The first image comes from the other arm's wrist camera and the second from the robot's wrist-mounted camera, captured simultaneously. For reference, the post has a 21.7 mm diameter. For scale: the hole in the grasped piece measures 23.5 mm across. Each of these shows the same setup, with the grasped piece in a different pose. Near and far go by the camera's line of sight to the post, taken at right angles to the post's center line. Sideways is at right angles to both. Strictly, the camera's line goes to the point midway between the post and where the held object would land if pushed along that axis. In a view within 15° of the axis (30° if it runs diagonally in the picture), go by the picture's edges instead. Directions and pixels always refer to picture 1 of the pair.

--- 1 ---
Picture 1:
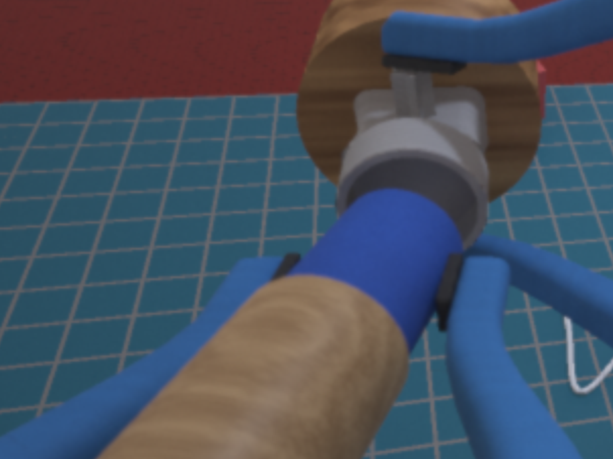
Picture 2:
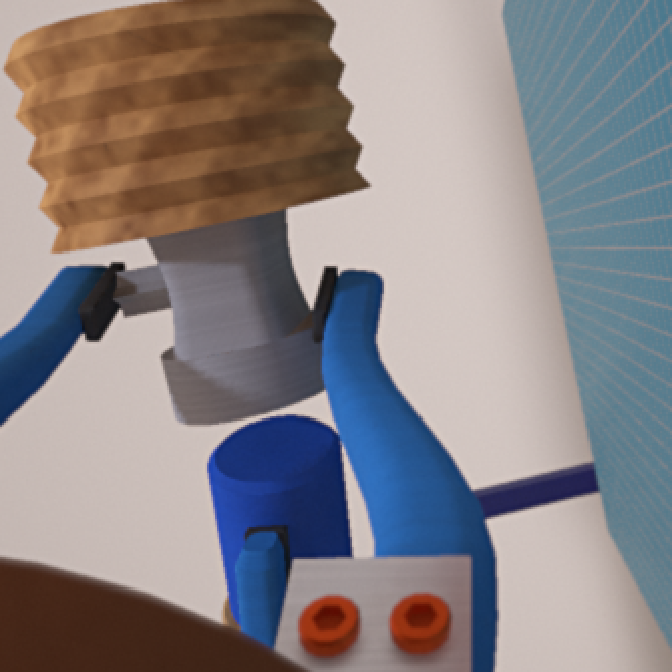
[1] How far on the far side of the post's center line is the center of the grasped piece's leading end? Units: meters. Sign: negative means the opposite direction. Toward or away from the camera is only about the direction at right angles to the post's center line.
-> 0.000
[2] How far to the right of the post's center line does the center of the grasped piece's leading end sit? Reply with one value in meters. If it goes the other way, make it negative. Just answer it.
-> -0.002
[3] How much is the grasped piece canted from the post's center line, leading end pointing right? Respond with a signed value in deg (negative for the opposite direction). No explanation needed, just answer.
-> +18
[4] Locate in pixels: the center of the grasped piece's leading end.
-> [413, 210]
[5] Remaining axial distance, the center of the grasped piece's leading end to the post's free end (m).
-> 0.009 m

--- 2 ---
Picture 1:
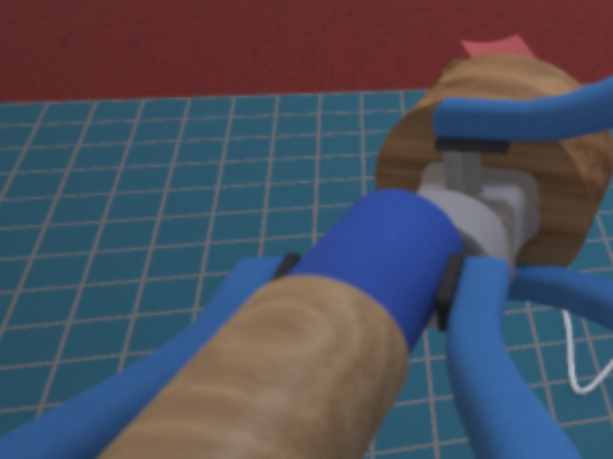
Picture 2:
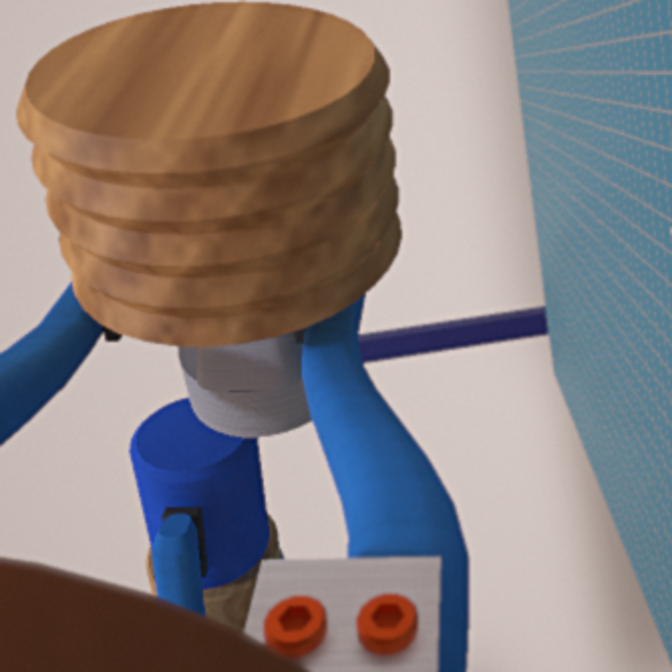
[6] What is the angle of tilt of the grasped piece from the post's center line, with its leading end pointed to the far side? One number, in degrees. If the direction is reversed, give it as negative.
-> +4
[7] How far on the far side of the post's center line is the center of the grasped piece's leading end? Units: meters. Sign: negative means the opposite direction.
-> +0.012
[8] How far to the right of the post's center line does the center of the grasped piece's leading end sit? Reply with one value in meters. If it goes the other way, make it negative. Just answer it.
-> +0.008
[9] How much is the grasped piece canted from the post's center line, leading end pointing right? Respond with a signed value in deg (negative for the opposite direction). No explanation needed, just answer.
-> 0
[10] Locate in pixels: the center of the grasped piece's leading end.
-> [432, 276]
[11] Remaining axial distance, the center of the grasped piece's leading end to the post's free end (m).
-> 0.012 m
